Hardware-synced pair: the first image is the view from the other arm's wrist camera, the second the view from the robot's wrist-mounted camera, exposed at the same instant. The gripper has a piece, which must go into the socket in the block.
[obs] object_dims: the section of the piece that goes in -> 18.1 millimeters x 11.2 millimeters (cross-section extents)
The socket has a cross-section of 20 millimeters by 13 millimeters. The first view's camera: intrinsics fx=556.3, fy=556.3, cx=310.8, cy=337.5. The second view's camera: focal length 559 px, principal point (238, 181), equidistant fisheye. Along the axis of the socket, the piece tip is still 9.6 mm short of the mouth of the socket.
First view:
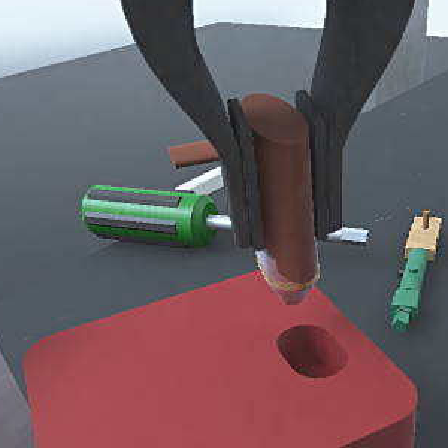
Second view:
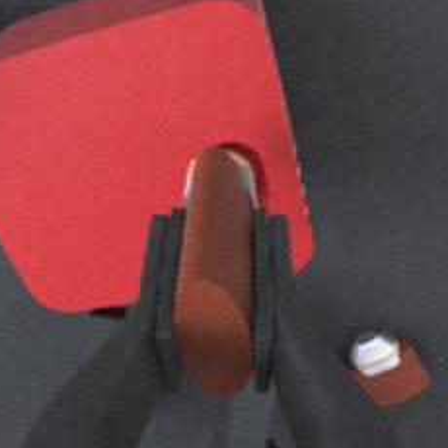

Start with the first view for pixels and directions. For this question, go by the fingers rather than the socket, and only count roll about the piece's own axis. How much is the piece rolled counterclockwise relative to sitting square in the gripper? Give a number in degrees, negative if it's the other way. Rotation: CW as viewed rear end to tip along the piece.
6.1

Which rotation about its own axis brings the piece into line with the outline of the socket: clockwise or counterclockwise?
counterclockwise

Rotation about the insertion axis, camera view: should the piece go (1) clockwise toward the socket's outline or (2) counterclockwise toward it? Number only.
2

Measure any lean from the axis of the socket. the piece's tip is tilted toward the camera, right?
no

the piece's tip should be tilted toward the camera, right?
yes

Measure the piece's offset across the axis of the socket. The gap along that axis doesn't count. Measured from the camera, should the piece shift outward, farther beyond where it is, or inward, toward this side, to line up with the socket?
Inward

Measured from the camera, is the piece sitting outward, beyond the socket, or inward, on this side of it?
Outward

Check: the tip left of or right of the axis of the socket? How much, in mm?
left, 4 mm

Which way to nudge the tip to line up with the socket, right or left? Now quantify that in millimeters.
right, 4 mm
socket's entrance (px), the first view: (311, 349)
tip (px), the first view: (290, 293)
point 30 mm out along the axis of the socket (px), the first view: (302, 228)
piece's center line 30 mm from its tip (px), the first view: (277, 169)
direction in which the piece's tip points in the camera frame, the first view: [0.05, 0.73, 0.68]
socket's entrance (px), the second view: (235, 183)
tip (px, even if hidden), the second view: (224, 168)
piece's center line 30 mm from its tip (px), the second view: (217, 290)
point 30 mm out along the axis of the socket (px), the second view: (235, 282)
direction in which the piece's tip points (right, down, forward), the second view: [0.01, -0.60, 0.80]
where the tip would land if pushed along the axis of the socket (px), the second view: (225, 143)
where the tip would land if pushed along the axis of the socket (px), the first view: (293, 327)
